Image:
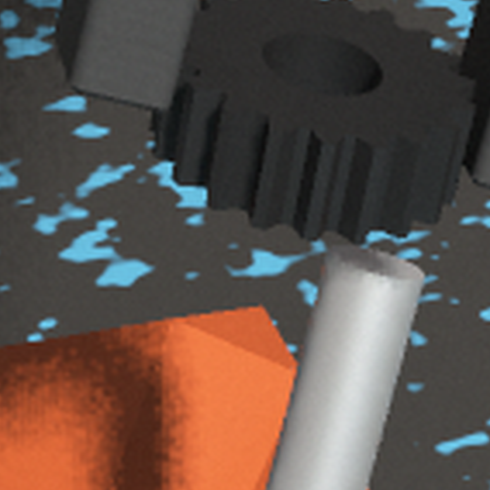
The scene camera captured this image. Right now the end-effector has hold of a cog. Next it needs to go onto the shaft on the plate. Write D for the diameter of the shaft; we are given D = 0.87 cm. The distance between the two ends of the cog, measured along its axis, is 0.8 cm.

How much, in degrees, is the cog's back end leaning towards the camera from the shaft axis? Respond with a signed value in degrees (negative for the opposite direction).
18
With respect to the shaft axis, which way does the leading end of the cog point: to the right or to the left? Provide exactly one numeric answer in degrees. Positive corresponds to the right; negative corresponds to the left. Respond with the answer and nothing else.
2
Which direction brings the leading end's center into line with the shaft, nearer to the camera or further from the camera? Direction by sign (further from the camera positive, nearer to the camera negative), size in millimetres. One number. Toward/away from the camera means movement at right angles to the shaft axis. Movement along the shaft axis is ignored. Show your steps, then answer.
Leading end at (304, 158), shaft at (376, 262)
Gap along the axis ≈ 13.1 mm
Pushed straight on, it lands at (263, 318)
Its miss has a component of 84.5 px nearer to the camera
Scale that way ≈ 2.94 px/mm
Offset = 84.5 / 2.94 = 28.7 mm
Answer: 28.7
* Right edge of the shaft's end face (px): (425, 275)
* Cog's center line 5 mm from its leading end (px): (315, 102)
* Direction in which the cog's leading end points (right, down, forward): [-0.26, 0.76, 0.60]
